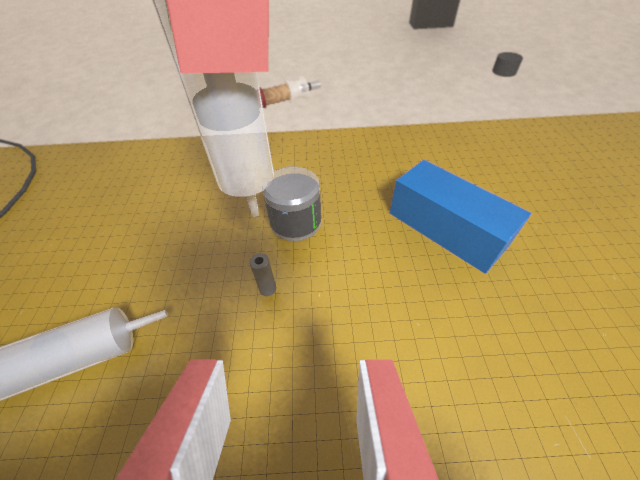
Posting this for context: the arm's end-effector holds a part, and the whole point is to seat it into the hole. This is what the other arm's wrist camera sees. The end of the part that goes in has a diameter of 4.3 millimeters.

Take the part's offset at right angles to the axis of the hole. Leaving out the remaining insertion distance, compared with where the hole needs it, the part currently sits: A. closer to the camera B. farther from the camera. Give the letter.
B

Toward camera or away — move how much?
5 mm toward the camera.

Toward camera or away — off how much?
5 mm away from the camera.

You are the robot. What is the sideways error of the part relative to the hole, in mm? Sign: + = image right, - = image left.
+4 mm

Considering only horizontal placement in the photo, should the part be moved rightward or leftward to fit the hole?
It should be moved leftward.

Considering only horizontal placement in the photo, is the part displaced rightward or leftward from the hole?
It's displaced rightward.
